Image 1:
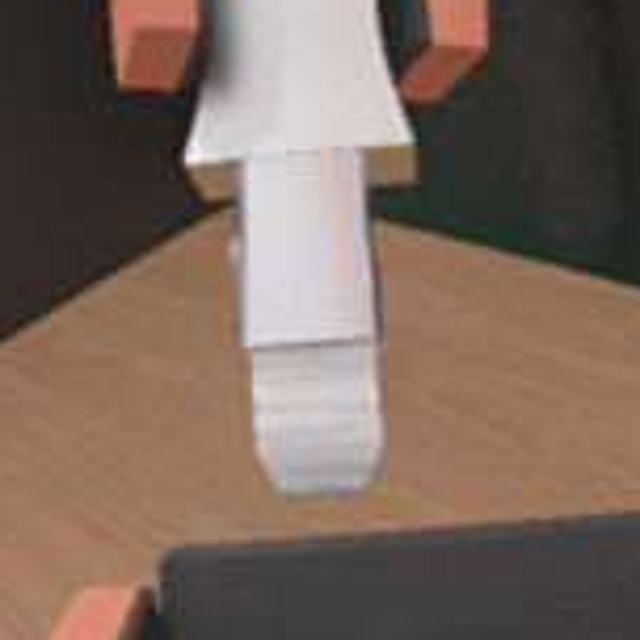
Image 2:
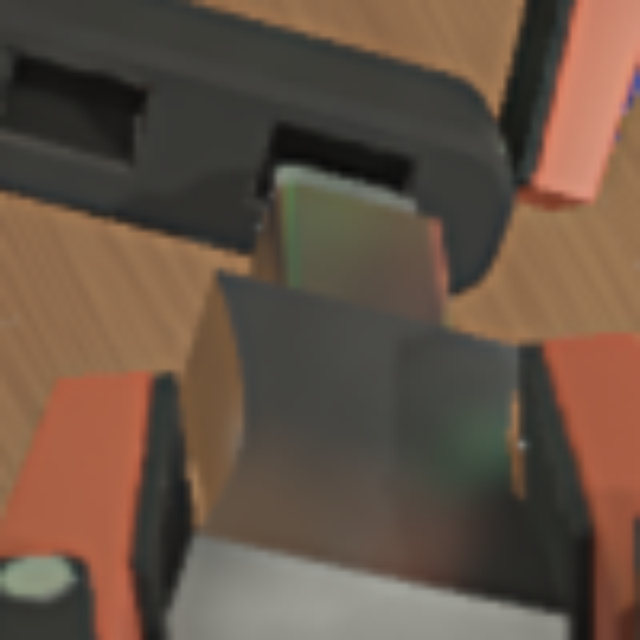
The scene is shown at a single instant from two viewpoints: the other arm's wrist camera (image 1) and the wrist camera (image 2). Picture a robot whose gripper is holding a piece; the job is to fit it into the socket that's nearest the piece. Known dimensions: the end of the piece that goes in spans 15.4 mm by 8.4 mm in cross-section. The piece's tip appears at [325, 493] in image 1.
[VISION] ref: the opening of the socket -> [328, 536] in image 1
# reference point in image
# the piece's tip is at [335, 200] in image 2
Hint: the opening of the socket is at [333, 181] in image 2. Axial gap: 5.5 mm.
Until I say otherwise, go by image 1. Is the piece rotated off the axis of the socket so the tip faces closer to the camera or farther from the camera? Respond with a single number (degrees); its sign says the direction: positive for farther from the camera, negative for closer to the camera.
0

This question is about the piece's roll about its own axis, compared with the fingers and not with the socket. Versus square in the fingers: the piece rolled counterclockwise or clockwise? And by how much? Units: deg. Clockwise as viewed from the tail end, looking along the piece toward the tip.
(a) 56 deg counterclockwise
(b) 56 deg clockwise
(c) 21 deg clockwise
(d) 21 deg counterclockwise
c
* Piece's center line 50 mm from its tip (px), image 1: [301, 121]
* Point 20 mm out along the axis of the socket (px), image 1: [317, 379]
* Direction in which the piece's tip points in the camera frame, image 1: [0.07, 0.99, -0.13]
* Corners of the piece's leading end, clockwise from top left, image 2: [298, 166], [385, 189], [371, 233], [284, 210]
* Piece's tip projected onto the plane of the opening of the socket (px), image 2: [333, 181]
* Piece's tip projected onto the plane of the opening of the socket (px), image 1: [328, 536]
